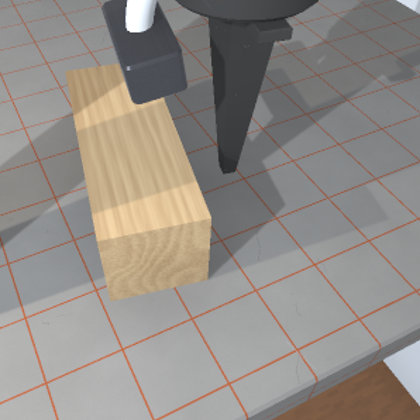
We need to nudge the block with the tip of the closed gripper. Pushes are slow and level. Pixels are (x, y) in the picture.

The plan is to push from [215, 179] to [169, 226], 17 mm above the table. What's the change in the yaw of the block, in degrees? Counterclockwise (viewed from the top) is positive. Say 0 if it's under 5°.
-15
